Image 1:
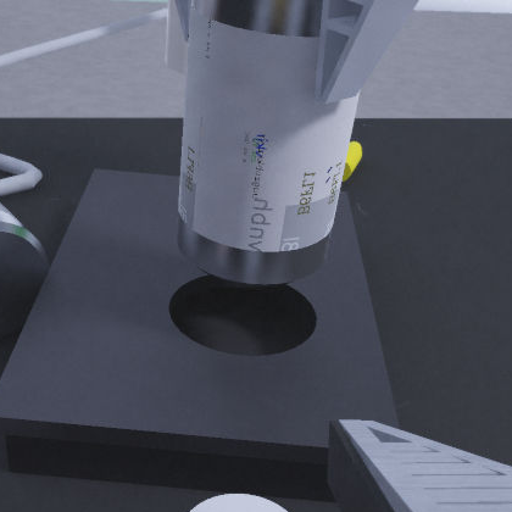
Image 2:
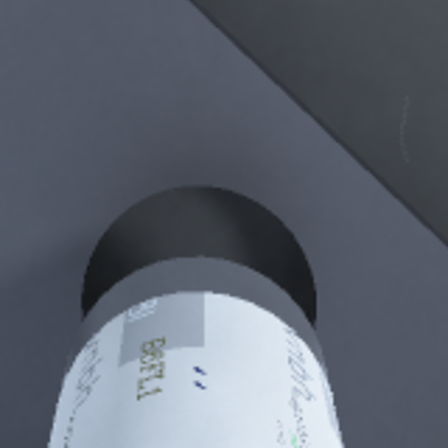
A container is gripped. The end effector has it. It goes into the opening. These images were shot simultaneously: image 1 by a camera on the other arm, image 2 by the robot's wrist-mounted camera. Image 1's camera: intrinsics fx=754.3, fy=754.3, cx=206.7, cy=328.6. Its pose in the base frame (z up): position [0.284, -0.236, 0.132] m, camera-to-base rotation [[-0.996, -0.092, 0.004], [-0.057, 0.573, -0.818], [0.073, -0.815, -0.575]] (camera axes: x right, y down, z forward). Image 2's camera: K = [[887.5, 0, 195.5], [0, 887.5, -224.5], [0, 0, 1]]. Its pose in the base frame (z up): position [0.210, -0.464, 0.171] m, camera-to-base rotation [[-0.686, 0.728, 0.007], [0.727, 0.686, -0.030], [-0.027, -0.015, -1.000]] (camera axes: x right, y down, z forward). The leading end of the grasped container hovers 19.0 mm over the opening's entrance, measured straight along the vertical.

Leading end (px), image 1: [250, 249]
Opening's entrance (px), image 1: [242, 310]
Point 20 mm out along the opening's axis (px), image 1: [250, 245]
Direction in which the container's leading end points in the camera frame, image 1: [-0.08, 0.80, 0.60]
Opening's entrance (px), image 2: [198, 304]
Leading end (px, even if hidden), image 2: [196, 378]
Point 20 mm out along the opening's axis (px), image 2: [195, 382]
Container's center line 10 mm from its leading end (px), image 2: [196, 427]
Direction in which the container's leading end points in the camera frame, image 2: [0.00, 0.00, 1.00]
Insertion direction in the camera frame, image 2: [0.03, 0.02, 1.00]
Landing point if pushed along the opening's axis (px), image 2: [198, 303]
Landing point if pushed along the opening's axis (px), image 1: [243, 310]
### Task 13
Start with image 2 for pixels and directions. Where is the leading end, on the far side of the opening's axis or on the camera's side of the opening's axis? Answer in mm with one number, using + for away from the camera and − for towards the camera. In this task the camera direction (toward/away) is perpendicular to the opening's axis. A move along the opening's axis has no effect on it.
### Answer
0
